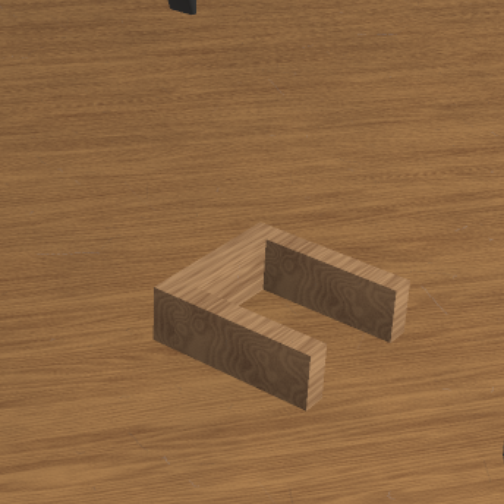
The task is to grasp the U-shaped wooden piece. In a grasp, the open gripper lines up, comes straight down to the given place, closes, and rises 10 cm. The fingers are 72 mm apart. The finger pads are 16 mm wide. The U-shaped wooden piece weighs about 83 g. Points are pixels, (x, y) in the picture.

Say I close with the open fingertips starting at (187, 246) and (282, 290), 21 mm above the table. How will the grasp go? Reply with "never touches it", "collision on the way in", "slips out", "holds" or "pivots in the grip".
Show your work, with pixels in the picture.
Way in: clear.
The fingers overlap it by 13 mm from their tips.
Width at the pads: 14 mm
Once gripped, the pads press on it head-on.
Weight: about 83 g
Center of mass: (265, 303), 37 mm horizontally from the middle of where it's gripped
The pads can hold that.
Answer: holds
